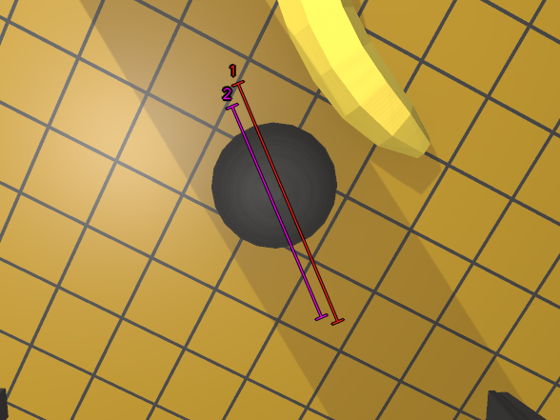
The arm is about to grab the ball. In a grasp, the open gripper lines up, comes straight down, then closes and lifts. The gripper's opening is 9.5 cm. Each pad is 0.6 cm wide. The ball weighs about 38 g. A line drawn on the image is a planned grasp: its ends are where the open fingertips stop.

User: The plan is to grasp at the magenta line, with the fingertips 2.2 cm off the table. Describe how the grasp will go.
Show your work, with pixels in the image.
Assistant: Open fingertips: (232, 106) and (321, 317)
Way in: clear.
The fingers overlap it by 2.7 cm from their tips.
Width at the pads: 4.9 cm
Once gripped, the pads press on it head-on.
Weight: about 38 g
Center of mass: (274, 186), 0.3 cm horizontally from the middle of where it's gripped
The pads can hold that.
Answer: It's held firmly, and lifts cleanly.
